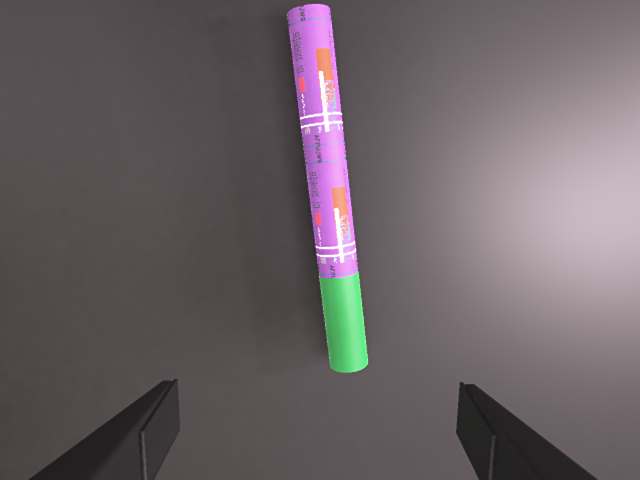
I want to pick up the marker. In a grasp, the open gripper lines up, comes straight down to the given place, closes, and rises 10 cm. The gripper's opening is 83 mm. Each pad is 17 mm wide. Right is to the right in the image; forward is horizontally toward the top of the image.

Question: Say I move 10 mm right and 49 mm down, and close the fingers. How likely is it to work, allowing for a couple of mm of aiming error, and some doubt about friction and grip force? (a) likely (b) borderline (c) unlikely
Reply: c
